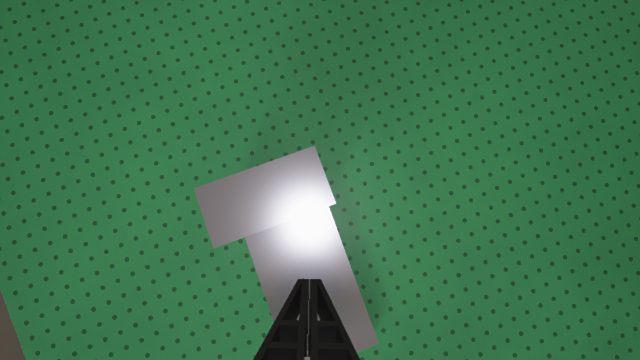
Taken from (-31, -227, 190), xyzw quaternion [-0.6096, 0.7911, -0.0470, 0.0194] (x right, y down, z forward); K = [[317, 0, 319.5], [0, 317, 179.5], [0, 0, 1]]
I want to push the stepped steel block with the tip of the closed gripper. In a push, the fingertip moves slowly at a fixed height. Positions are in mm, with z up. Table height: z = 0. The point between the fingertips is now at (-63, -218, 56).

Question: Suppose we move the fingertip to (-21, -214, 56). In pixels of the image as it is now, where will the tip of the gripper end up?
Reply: (276, 196)

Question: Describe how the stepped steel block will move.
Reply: It slides along with almost no turn.
